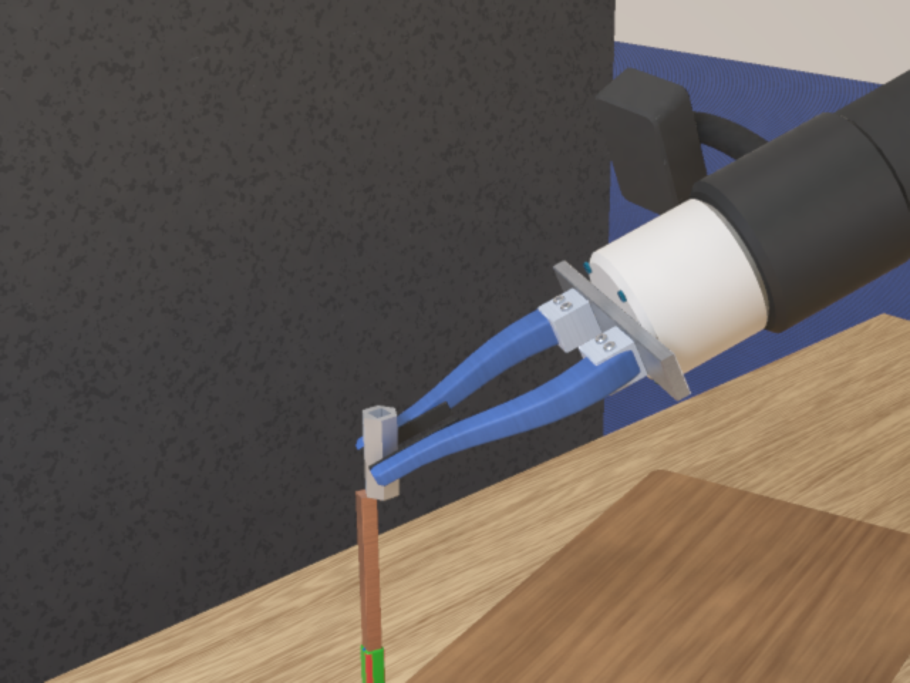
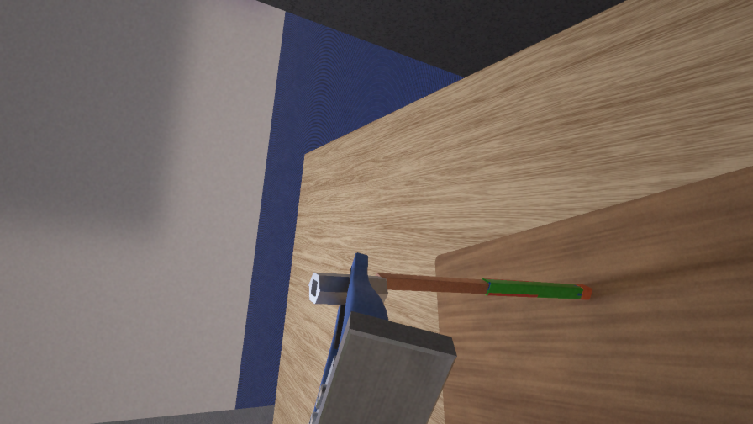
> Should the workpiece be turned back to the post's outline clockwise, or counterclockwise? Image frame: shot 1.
clockwise
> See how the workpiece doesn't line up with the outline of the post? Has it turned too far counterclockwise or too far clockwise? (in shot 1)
counterclockwise
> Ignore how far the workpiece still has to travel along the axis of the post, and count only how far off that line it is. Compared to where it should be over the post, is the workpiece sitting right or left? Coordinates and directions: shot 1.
right
